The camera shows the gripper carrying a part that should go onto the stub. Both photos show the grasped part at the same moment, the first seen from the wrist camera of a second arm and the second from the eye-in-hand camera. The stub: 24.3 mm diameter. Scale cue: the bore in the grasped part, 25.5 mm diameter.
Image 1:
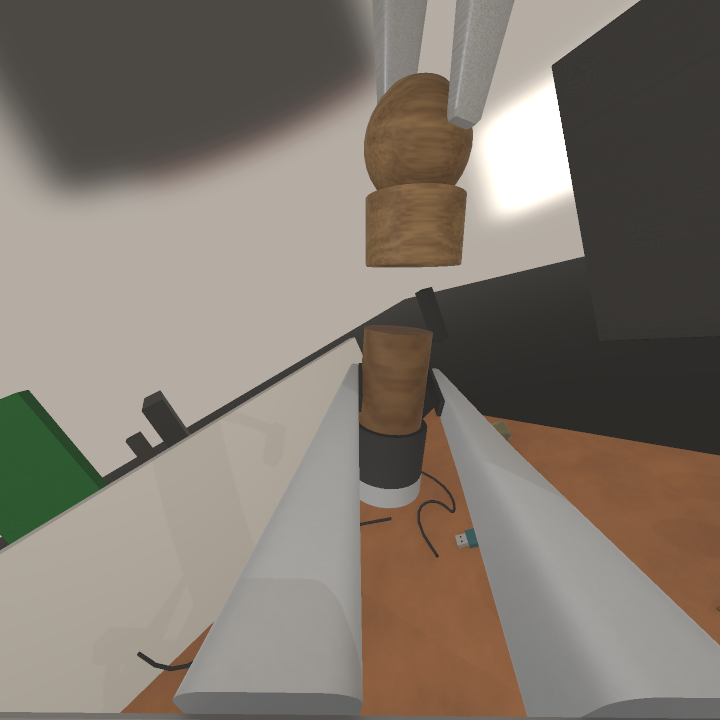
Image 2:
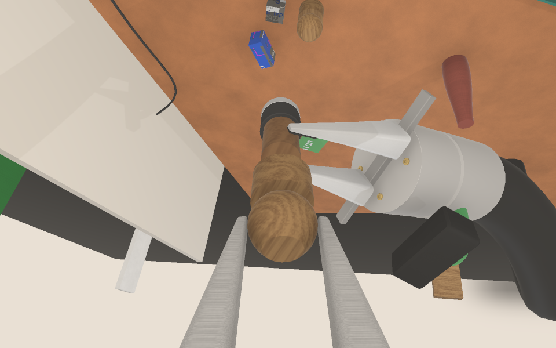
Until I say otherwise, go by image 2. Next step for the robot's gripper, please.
Swing the part's rear end 5.1° to the near side, pivoting on its leading end. Shift the part 0.27 cm to the far side. Then slide it straight on.
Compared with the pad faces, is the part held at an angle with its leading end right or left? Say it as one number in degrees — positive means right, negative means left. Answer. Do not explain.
-0.1
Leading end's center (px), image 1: (412, 265)
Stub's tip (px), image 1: (398, 329)
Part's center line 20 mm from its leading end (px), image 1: (414, 201)
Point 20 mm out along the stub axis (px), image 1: (404, 271)
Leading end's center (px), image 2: (281, 176)
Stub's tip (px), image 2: (281, 159)
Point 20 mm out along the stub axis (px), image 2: (281, 178)
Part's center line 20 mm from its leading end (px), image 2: (282, 202)
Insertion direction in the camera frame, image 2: [0.00, -0.58, 0.82]
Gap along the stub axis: 2.20 cm
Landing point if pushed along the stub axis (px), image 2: (281, 155)
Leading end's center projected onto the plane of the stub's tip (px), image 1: (405, 329)
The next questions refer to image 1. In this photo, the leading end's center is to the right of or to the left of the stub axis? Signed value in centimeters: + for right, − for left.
0.25
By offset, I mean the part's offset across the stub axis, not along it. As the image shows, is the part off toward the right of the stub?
Yes
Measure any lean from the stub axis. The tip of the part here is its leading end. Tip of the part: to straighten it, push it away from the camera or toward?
Toward
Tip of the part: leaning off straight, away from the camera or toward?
Away
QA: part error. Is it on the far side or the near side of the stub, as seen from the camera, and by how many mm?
Far side, 1.2 mm
